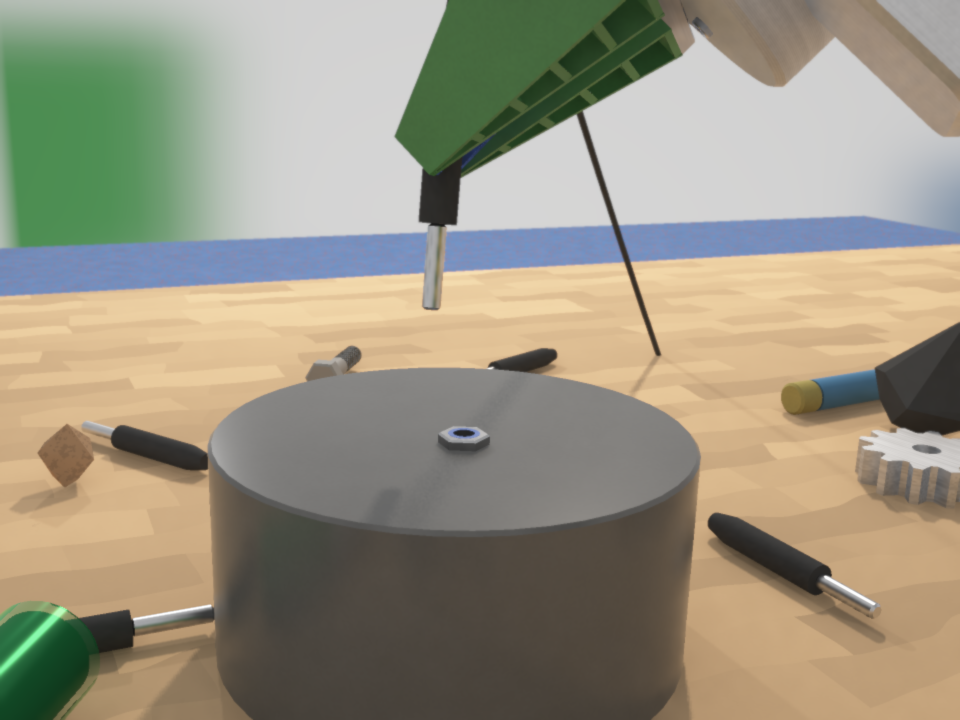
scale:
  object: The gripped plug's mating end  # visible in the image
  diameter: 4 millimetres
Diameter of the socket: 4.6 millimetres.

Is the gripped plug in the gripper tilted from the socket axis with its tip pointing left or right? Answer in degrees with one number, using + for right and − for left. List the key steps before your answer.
Tip at [430, 309]
20 mm back along its center line: [438, 214]
If it were straight, that would be at [432, 214]
The difference has a component of 5.7 px right
At about 4.84 px/mm, that's 5.7 / 4.84 = 1.2 mm
Its top leans asin(1.2 / 20) = 3° that way, so its tip points left
Final answer: -3
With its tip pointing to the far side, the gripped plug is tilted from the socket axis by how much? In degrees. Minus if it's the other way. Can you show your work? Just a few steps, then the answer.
If it were straight, the gripped plug would be seen about 77° from end-on
It's seen about 87° from end-on
Its top leans 87 - 77 = 10° to the far side, so its tip points to the near side
Final answer: -10
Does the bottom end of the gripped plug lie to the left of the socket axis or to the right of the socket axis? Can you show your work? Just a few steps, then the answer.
Tip at [430, 309], socket at [463, 433]
Gap along the axis ≈ 24.8 mm
Pushed straight in, it lands at [429, 421]
Its miss has a component of 35.1 px left
Scale that way ≈ 4.7 px/mm
Offset = 35.1 / 4.7 = 7.5 mm
Final answer: Left
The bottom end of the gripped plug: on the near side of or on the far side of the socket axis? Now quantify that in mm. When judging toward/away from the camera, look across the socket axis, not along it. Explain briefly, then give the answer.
Tip at [430, 309], socket at [463, 433]
Gap along the axis ≈ 24.8 mm
Pushed straight in, it lands at [429, 421]
Its miss has a component of 10.8 px to the far side
Scale that way ≈ 1.52 px/mm
Offset = 10.8 / 1.52 = 7.1 mm
Final answer: Far side, 7.1 mm
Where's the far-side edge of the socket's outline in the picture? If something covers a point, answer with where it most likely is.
[463, 429]
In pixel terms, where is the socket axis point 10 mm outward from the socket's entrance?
[465, 387]
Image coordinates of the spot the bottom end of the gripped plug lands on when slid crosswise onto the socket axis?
[466, 318]
